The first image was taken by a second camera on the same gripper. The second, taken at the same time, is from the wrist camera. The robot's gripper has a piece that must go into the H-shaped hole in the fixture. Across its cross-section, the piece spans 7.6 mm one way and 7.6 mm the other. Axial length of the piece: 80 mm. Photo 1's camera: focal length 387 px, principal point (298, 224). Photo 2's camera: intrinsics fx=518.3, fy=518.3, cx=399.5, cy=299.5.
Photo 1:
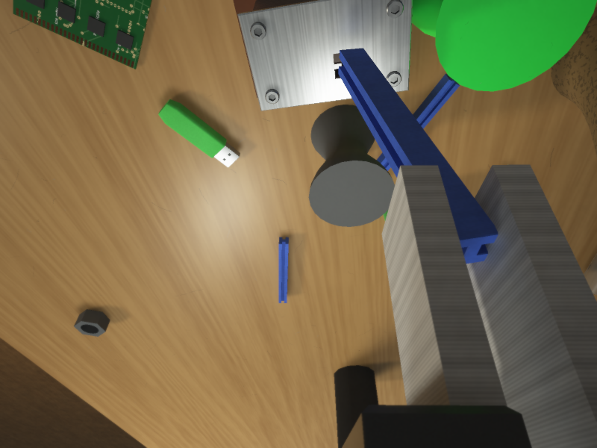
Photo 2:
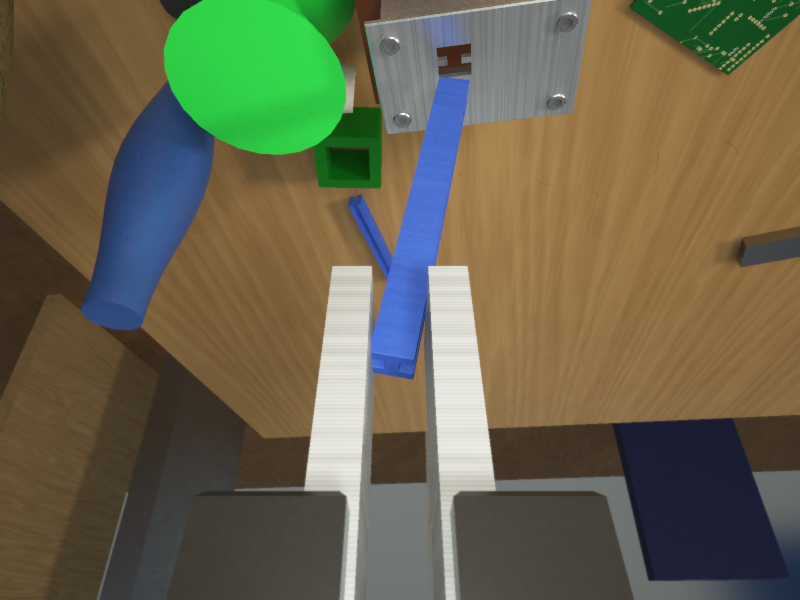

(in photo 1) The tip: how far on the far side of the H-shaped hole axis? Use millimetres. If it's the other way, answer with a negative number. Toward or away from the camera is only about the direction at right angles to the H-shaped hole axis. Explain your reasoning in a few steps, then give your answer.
Photo 1: tip at (350, 60), H-shaped hole at (346, 64)
Photo 2: tip at (453, 91), H-shaped hole at (454, 61)
Let g be the gap along the axis, d the offset away from photo 1's camera, and s the offset to the right in photo 1
s ≈ 1.4 mm
In photo 1 it looks -0.9 mm out along the axis: 0.38 g + 0.92 d - 0.01 s = -0.9
In photo 2 it looks 6.9 mm out along the axis: 0.54 g - 0.84 d + 0.08 s = 6.9
Solving: g = 6.7 mm, d = -3.7 mm
Answer: -3.7

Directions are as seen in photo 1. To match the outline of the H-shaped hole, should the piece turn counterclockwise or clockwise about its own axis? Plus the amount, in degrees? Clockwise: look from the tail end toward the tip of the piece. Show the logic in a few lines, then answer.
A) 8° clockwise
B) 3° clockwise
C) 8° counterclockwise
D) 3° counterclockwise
Across its tip, its midline runs from (338, 61) to (361, 59)
Matched to the H-shaped hole, that would run from (338, 63) to (361, 58)
So it's rolled about 8° clockwise
Answer: C

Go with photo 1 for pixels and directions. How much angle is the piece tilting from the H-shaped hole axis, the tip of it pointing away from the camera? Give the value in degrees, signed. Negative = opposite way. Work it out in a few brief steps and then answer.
Tip at (350, 60)
50 mm back along its center line: (409, 151)
If it were straight, that would be at (369, 148)
The difference has a component of 14.9 px away from the camera
At about 3.63 px/mm, that's 14.9 / 3.63 = 4.1 mm
Its tail end leans asin(4.1 / 50) = 5° that way, so its tip points toward the camera
Answer: -5

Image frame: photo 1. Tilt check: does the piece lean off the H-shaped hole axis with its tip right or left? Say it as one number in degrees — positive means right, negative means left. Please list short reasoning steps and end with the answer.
Tip at (350, 60)
50 mm back along its center line: (409, 151)
If it were straight, that would be at (369, 148)
The difference has a component of 39.0 px right
At about 4.54 px/mm, that's 39.0 / 4.54 = 8.6 mm
Its tail end leans asin(8.6 / 50) = 10° that way, so its tip points left
Answer: -10
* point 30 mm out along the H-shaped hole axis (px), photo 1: (355, 107)
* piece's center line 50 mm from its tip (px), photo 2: (421, 235)
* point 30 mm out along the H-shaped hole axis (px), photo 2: (462, 139)
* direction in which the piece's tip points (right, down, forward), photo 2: [0.19, -0.81, 0.56]
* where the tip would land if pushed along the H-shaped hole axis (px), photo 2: (451, 75)
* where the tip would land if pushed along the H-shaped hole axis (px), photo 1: (348, 52)

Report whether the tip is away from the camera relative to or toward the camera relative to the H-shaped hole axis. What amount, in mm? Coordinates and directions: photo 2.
away, 3.9 mm
